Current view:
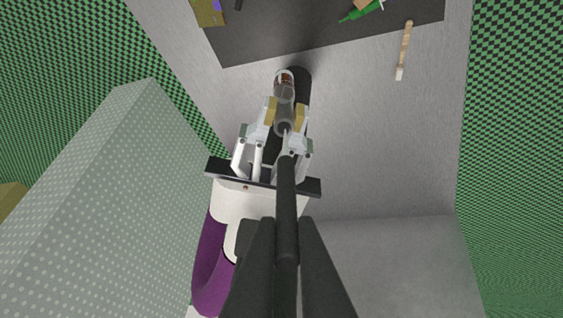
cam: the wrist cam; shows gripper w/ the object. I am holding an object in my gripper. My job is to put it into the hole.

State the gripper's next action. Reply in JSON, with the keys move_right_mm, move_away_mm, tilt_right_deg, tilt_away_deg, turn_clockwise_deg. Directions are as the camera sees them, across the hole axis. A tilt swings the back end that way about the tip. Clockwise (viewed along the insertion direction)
{"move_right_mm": -0.9, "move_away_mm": -1.3, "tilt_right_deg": 0, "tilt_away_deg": 0, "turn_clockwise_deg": 0}
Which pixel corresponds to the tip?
(285, 129)
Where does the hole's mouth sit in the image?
(284, 128)
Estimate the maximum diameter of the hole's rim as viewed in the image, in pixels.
15 px
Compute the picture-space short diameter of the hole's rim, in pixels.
13 px
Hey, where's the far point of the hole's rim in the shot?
(284, 134)
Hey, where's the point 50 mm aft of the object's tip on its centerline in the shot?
(285, 166)
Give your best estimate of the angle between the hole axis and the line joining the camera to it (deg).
27°
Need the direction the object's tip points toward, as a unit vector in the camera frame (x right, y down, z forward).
[0.00, -0.55, 0.84]
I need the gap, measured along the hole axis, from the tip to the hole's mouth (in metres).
0.0001 m
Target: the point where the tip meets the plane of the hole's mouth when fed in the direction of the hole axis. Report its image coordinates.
(285, 129)
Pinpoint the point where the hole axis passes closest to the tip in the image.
(284, 128)
